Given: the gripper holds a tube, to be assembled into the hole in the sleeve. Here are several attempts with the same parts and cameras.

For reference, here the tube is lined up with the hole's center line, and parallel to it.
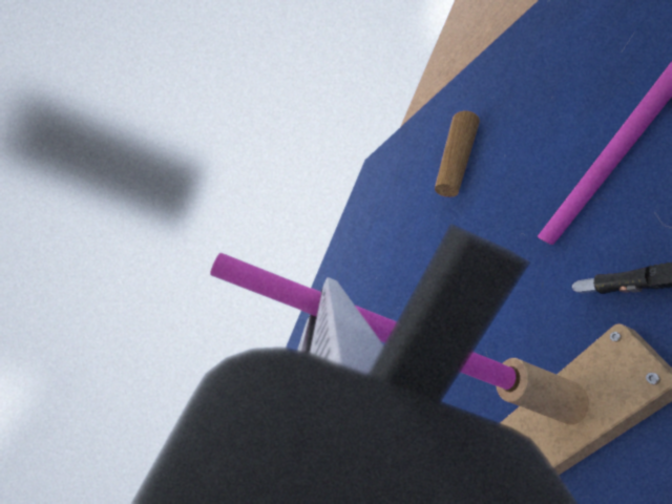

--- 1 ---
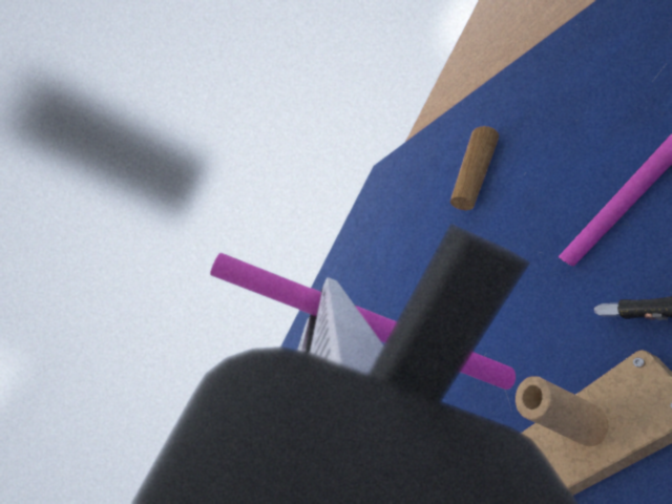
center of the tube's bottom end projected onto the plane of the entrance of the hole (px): (534,391)
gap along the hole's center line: 15.2 mm

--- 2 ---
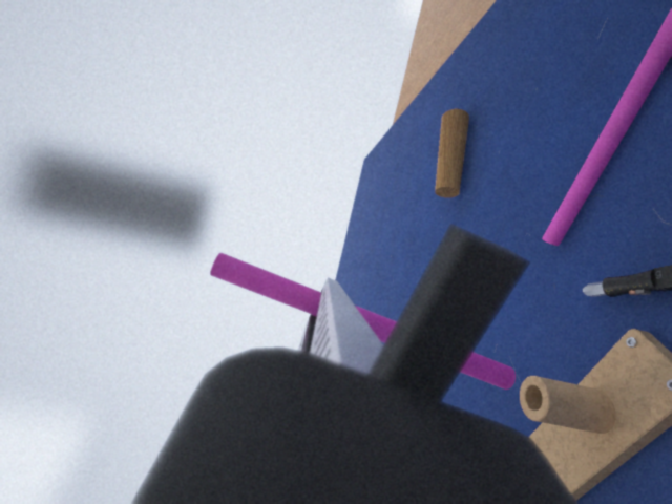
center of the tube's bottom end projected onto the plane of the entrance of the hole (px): (538,384)
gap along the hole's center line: 15.5 mm

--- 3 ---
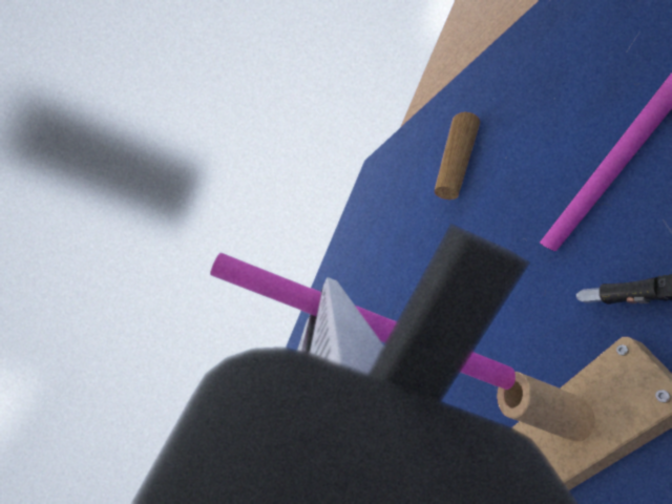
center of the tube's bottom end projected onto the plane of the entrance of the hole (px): (507,378)
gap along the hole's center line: 0.1 mm

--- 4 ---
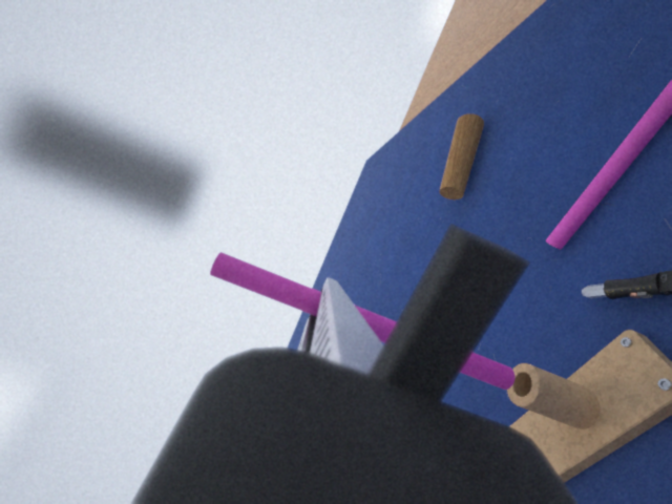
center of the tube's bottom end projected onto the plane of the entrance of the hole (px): (522,384)
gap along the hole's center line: 8.5 mm

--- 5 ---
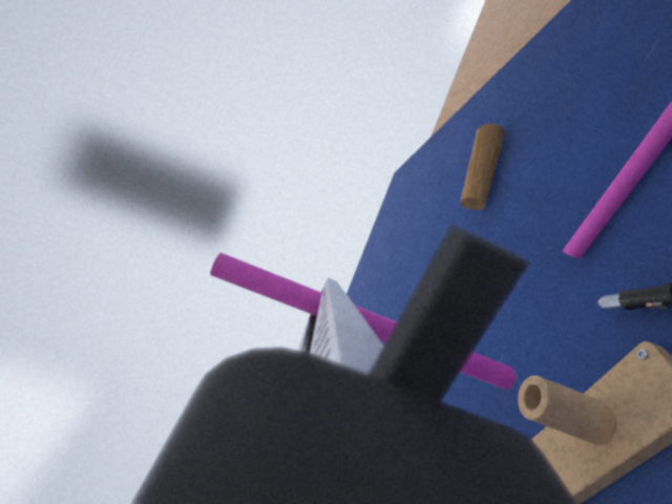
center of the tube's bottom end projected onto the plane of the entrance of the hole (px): (534,388)
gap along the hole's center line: 13.7 mm

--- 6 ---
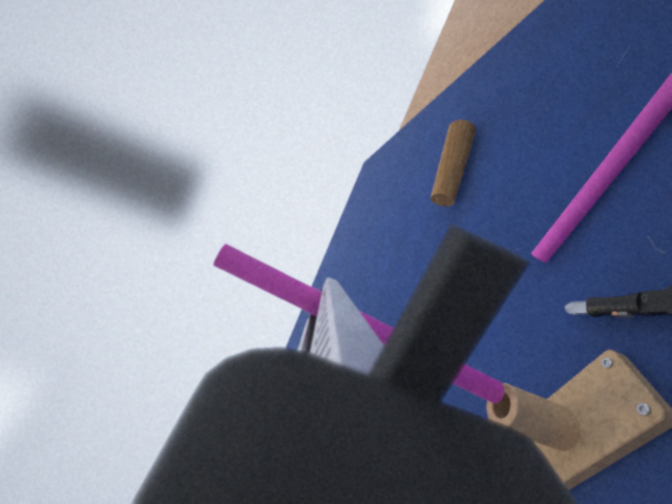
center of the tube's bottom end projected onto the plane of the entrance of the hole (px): (498,393)
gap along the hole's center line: 1.5 mm

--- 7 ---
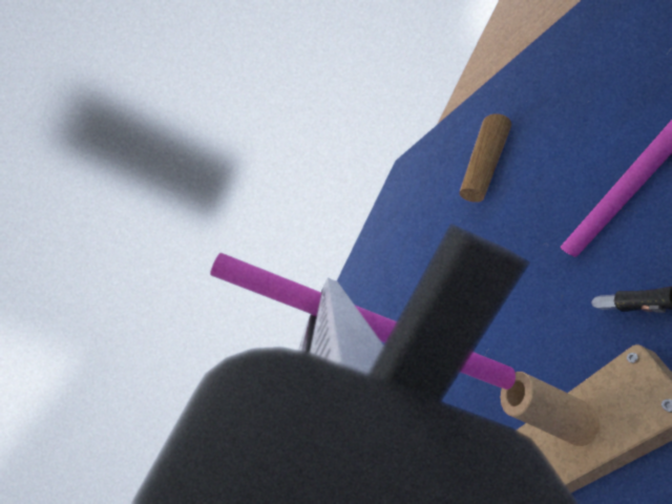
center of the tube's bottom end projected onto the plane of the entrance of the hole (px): (512,380)
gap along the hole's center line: 2.8 mm
